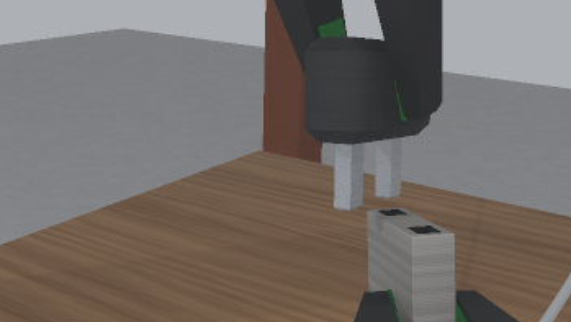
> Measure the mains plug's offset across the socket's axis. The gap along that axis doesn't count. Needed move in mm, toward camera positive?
11.1 mm
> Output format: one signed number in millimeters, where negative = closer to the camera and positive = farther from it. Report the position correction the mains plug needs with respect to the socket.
-11.1
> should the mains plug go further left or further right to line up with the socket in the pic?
further right
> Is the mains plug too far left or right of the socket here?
left
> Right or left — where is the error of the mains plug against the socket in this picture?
Left
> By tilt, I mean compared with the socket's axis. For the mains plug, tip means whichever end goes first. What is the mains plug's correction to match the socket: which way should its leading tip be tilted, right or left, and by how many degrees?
Right, 3 degrees
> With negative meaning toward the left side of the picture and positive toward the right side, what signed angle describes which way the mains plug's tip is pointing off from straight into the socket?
-3°
